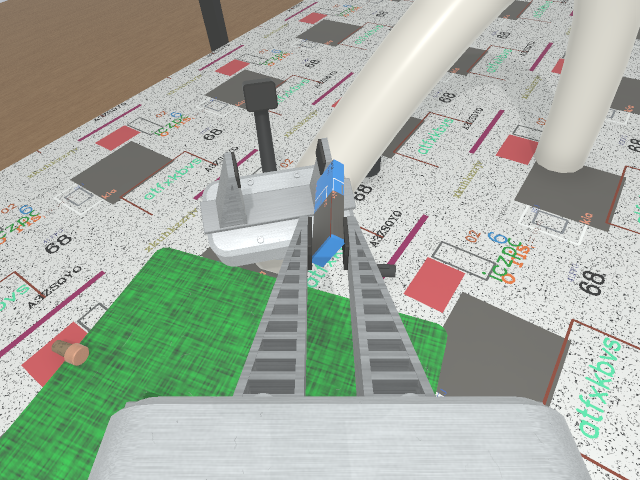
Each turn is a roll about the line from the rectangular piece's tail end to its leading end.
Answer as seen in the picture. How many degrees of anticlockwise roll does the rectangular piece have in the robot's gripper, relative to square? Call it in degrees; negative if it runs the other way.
-30.4

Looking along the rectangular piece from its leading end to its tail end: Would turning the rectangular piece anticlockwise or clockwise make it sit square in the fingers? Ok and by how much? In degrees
Clockwise, 30.4 deg

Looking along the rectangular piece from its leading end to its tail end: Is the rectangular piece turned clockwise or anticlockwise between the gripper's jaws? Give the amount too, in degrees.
Anticlockwise, 30.4 deg

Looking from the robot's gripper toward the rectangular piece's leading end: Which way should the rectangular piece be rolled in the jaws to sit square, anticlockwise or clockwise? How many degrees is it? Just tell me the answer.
Anticlockwise, 30.4 deg
